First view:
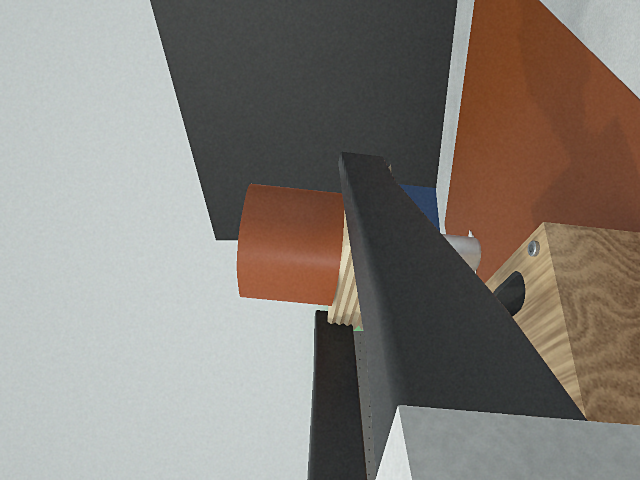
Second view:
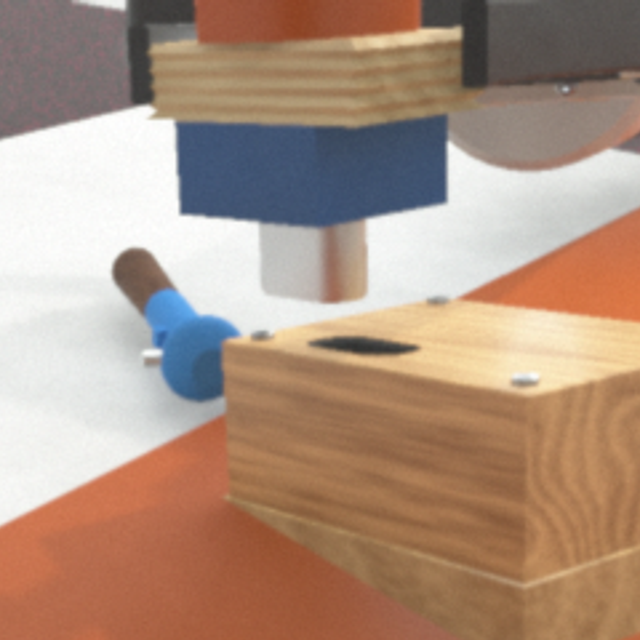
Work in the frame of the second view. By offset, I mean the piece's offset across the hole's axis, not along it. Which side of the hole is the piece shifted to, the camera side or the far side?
The camera side, 7.4 mm.
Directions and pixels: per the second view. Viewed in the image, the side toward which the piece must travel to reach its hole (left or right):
Right
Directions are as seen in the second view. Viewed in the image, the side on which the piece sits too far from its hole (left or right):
Left
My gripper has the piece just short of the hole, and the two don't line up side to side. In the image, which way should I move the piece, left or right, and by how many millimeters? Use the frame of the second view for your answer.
Right, 8.5 mm
